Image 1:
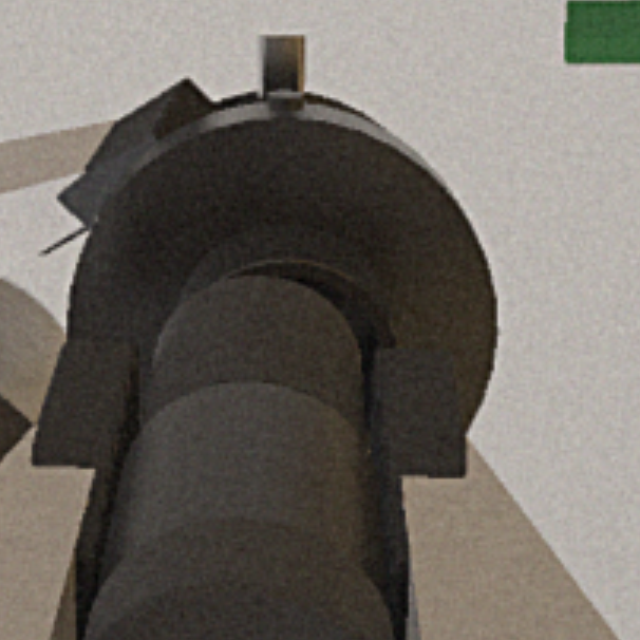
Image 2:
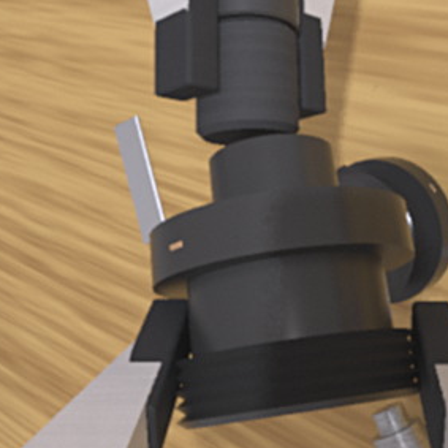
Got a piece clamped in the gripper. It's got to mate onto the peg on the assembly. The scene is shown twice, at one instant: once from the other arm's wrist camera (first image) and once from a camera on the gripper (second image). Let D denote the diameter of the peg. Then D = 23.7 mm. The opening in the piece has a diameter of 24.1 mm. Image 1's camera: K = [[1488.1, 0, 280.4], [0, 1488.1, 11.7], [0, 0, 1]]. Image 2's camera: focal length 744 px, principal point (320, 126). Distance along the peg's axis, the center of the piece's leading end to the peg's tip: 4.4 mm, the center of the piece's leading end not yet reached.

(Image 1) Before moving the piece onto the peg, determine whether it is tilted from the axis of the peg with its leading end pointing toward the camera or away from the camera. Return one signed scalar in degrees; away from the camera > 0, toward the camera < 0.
-9

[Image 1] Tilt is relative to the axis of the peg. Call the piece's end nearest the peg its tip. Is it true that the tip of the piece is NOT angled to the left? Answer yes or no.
yes

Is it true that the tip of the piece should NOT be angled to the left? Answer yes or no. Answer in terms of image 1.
no

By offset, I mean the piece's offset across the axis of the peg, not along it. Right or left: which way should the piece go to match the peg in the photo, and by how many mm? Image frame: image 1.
Left, 3.3 mm

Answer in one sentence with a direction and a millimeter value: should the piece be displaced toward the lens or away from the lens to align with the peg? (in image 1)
It should be displaced 3.8 mm toward the lens.

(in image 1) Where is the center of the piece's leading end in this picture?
(285, 375)

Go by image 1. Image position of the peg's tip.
(258, 363)

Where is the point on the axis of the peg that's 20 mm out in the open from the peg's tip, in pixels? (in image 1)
(263, 284)

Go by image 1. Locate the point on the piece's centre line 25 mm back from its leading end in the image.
(281, 308)

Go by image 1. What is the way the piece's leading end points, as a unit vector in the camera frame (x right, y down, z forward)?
[0.02, 0.12, -0.99]

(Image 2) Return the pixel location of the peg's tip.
(248, 138)

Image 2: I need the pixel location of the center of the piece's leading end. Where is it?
(270, 155)

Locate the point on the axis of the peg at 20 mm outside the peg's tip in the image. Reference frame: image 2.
(250, 226)

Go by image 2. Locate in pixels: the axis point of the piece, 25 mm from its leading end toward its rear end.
(284, 265)

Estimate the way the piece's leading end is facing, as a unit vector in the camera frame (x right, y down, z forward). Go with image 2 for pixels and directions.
[-0.14, -0.93, 0.35]

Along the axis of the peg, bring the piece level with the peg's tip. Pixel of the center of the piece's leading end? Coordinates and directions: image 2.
(270, 136)

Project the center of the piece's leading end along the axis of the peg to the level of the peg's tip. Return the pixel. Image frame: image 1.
(285, 394)

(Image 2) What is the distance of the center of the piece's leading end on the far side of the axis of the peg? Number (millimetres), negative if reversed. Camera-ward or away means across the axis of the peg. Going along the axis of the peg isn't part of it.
-0.7

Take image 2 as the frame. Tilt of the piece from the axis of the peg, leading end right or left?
Left
